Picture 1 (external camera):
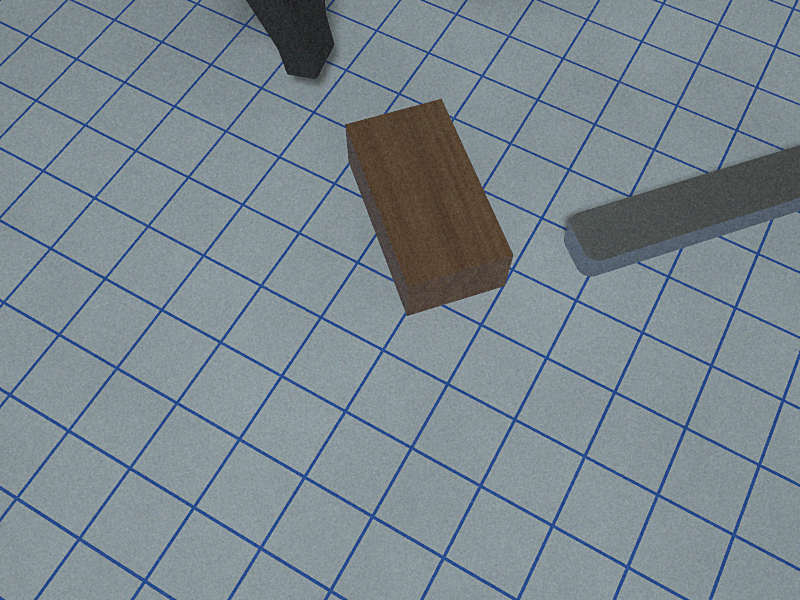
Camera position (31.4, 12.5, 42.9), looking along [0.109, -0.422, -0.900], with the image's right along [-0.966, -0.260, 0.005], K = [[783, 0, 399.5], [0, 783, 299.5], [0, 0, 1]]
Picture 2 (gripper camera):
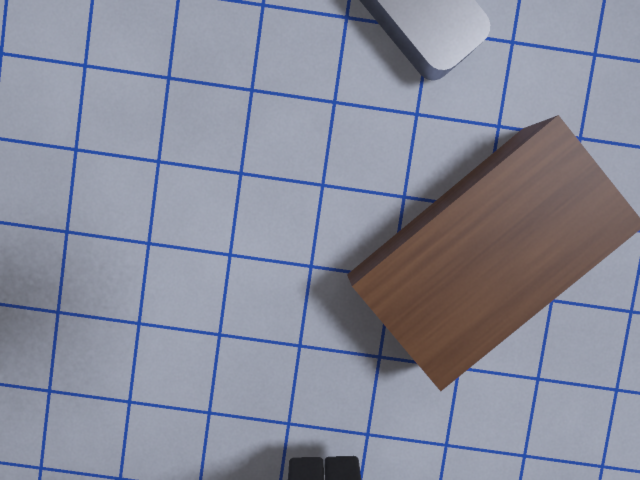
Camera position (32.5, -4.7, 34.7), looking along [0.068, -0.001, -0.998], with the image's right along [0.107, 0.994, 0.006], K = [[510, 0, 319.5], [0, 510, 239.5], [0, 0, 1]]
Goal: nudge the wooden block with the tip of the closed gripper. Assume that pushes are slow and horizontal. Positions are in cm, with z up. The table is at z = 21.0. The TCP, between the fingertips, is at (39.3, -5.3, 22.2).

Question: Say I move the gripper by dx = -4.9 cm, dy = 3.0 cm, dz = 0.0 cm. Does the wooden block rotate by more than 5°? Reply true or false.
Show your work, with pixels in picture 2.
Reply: The push goes from (324, 476) to (424, 274).
In picture 2, it goes mostly up.
The center of mass is at (484, 251).
The push's line passes left of the center of mass.
Pushing up, left of the center of mass, turns it clockwise.
Answer: true

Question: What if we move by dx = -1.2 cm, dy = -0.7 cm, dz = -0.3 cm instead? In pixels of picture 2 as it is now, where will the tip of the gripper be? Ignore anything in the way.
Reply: (291, 427)

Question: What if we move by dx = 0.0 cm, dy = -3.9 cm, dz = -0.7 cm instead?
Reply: (180, 477)
